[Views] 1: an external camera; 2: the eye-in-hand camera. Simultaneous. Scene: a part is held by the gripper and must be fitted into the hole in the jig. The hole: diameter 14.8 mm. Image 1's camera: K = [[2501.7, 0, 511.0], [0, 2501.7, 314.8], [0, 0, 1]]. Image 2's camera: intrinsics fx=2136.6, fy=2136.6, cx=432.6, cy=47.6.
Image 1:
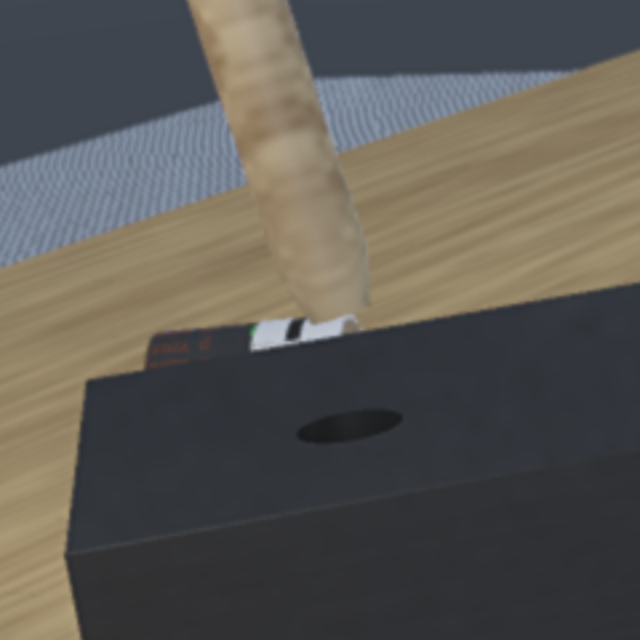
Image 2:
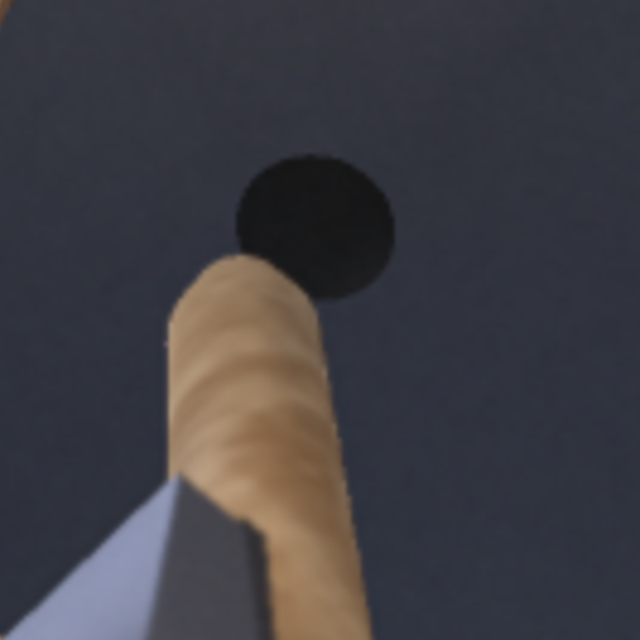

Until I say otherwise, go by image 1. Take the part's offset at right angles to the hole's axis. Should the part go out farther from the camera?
Yes
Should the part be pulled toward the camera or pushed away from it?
pushed
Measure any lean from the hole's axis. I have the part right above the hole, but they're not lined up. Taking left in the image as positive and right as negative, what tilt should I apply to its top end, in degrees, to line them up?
-8°
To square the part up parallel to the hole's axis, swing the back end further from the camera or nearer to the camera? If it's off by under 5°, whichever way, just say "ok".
nearer
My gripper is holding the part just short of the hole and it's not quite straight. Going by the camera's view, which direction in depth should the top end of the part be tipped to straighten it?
Toward the camera
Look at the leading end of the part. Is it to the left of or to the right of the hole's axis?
right
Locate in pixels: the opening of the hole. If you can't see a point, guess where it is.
[349, 426]
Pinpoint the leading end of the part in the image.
[340, 315]
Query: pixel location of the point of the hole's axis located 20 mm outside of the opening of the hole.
[325, 284]
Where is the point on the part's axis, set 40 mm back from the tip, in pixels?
[245, 26]
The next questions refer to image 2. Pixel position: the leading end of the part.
[240, 300]
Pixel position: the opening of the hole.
[315, 229]
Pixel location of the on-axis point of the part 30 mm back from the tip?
[255, 472]
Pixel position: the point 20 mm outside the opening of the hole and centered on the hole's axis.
[282, 331]
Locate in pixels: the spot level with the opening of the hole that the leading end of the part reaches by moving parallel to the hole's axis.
[270, 219]
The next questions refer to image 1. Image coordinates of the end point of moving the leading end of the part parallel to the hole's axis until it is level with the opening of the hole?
[360, 432]
